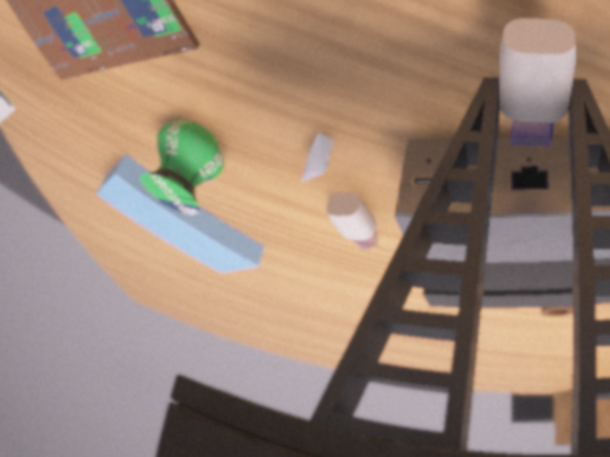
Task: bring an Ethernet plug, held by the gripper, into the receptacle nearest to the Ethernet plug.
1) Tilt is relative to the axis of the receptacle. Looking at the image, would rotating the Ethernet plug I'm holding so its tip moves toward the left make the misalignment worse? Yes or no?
Yes

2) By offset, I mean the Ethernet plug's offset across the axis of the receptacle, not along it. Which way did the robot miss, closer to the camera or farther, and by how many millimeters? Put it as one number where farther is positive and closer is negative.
-1.1 mm

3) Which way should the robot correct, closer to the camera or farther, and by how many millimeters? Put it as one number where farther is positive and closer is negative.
+1.1 mm

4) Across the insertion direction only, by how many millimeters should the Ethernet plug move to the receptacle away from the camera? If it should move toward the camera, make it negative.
+1.1 mm
